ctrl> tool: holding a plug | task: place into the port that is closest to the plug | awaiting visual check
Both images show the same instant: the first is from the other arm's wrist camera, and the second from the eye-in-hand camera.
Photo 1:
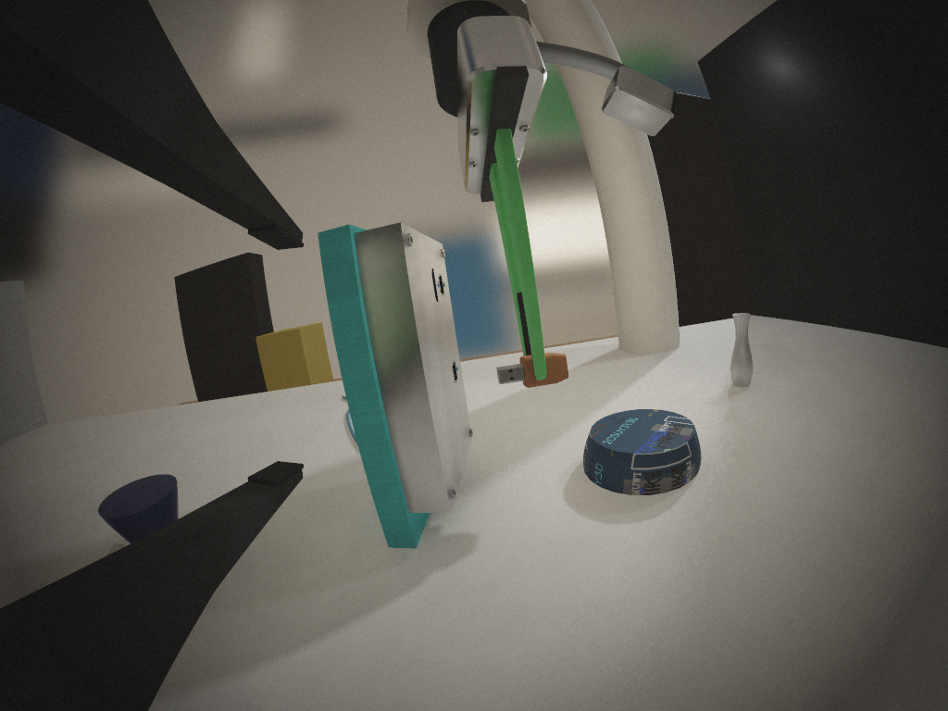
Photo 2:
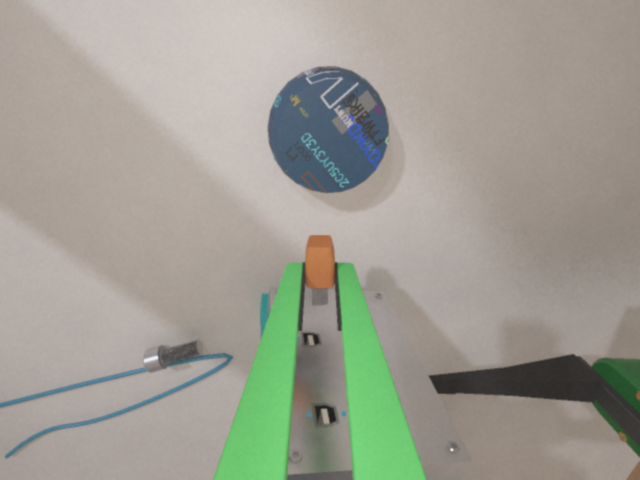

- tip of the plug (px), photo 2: x=319, y=300
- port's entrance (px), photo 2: x=311, y=339

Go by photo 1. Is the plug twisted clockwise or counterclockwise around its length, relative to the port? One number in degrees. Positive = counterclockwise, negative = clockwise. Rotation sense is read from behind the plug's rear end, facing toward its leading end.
-9
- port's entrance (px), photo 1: x=454, y=372
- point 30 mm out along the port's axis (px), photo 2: x=321, y=289
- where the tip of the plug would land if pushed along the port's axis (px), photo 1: x=455, y=381
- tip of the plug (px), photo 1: x=498, y=376
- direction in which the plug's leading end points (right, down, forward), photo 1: [-0.99, 0.15, -0.03]

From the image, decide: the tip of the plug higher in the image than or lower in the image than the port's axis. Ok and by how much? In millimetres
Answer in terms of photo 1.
4.3 mm lower

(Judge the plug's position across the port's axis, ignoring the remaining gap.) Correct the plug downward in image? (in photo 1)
No
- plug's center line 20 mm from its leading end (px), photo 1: x=539, y=369
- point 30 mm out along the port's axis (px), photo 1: x=517, y=364

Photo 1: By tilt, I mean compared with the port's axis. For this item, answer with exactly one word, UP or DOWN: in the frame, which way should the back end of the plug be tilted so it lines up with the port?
DOWN

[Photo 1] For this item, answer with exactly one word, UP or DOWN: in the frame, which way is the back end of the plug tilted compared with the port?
UP

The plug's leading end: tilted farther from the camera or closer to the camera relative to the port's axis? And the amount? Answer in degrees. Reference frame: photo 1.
9 deg closer

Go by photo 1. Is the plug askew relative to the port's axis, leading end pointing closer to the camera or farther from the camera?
closer
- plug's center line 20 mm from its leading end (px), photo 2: x=319, y=265
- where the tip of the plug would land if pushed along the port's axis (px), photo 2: x=313, y=333

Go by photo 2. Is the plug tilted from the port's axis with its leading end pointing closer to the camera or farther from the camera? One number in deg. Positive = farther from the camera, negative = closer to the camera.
2

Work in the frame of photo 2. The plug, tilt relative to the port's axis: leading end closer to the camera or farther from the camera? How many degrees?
2 deg farther
